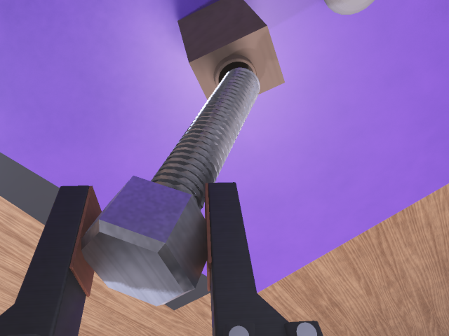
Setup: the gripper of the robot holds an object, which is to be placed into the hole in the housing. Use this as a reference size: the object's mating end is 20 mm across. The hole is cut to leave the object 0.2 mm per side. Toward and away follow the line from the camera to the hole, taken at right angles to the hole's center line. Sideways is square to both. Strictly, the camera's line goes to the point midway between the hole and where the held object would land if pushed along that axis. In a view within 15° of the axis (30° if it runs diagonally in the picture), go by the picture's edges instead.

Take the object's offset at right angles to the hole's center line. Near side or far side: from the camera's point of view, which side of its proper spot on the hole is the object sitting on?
Near side

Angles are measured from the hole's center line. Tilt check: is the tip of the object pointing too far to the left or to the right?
right

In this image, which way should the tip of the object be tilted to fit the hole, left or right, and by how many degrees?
Left, 25 degrees

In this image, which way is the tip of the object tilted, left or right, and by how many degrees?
Right, 25 degrees
